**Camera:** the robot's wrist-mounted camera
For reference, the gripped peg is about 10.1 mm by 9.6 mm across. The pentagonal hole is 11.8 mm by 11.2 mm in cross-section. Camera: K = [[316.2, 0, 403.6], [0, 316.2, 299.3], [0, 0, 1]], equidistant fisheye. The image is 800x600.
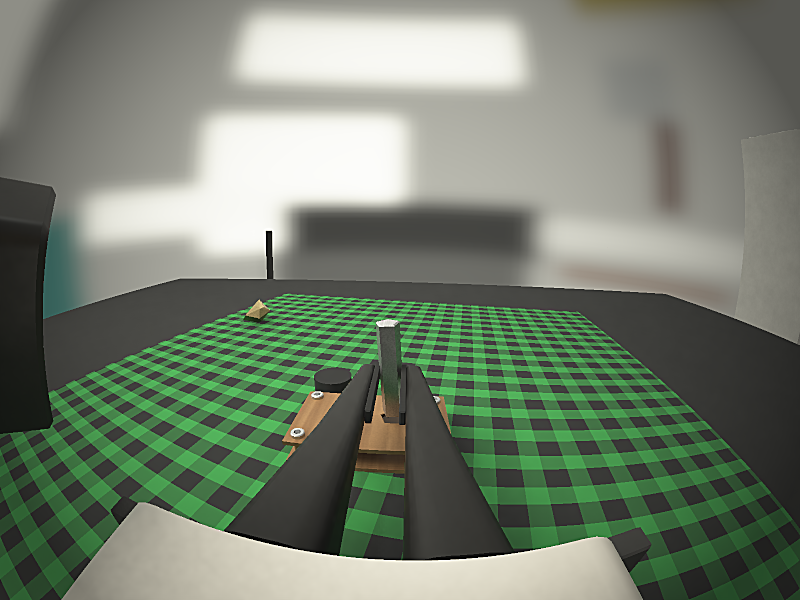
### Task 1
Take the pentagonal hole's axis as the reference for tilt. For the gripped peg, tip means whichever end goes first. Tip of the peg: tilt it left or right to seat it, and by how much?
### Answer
Left by 3.9°
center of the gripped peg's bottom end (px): (393, 412)
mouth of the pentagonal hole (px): (393, 417)
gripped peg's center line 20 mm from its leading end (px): (390, 374)
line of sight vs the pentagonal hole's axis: 56.3°
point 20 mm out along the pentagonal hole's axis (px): (393, 379)
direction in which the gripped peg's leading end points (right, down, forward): [0.05, 0.98, 0.21]
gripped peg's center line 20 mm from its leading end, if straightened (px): (394, 374)
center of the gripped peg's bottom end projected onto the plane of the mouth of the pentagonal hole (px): (393, 417)
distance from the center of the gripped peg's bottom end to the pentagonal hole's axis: 0.2 mm
